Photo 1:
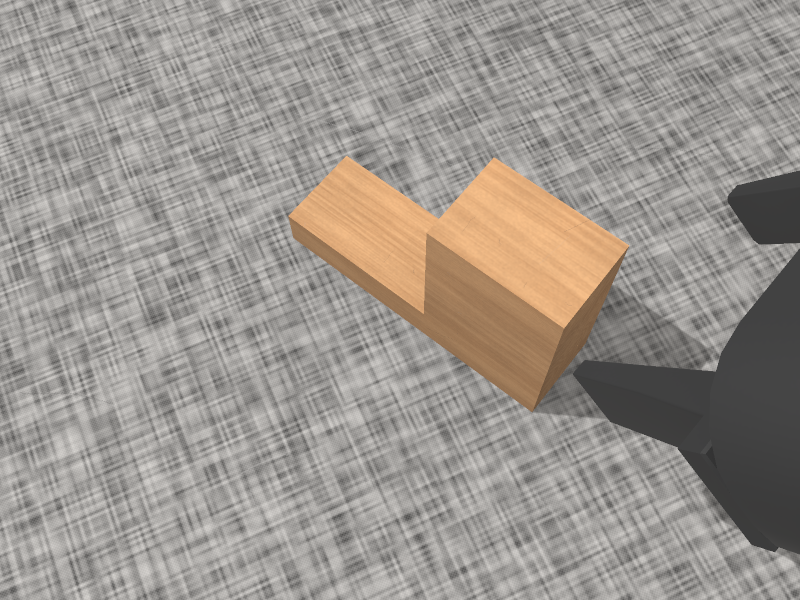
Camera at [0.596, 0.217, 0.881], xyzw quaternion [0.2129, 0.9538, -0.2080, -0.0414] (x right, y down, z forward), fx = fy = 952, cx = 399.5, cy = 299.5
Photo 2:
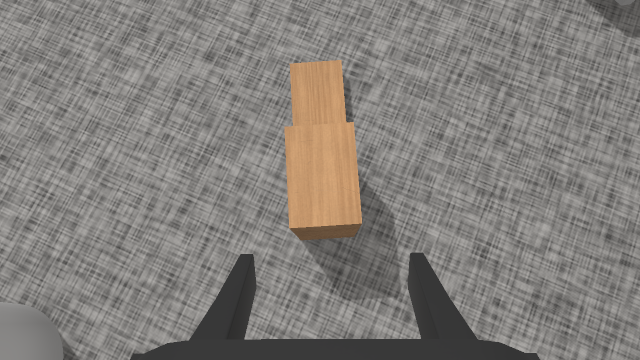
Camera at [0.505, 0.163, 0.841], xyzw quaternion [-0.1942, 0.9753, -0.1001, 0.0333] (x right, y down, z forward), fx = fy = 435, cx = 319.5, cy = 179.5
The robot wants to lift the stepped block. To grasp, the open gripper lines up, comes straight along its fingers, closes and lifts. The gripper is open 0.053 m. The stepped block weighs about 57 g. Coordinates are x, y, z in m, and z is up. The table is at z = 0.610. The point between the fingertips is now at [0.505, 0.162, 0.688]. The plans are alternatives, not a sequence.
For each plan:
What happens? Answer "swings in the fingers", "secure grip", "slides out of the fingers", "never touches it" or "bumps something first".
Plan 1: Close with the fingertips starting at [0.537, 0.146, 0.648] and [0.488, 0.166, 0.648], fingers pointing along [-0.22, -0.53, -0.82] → slides out of the fingers
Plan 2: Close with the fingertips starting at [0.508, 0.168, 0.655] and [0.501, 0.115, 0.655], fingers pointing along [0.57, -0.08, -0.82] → slides out of the fingers
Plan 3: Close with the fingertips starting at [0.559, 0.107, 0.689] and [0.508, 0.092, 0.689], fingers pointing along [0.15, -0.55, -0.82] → never touches it
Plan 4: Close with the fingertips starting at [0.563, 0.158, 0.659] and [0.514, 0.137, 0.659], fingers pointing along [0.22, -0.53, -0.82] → bumps something first
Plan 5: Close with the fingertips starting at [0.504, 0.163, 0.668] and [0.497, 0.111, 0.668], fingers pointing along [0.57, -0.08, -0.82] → slides out of the fingers
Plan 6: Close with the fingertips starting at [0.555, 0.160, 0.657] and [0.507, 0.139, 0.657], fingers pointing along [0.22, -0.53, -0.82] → bumps something first
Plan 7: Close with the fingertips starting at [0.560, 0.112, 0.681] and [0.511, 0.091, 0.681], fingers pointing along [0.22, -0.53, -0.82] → never touches it
